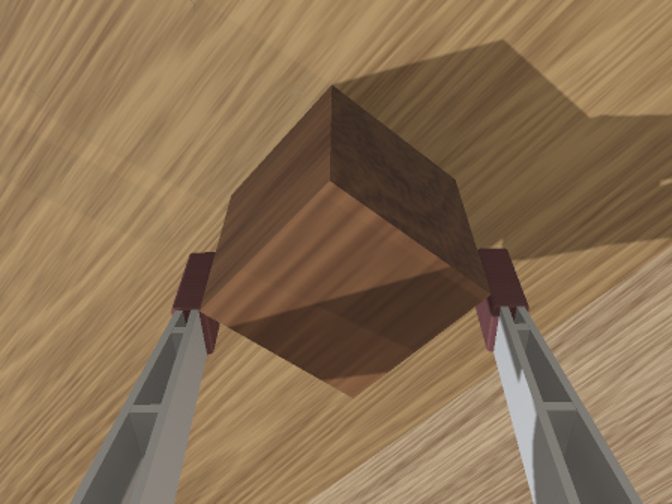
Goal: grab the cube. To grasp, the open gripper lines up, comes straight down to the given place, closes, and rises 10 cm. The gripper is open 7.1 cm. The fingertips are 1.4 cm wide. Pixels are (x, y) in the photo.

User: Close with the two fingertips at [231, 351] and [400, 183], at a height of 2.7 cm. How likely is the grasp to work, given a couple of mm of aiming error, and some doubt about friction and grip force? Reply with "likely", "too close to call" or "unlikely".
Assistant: too close to call
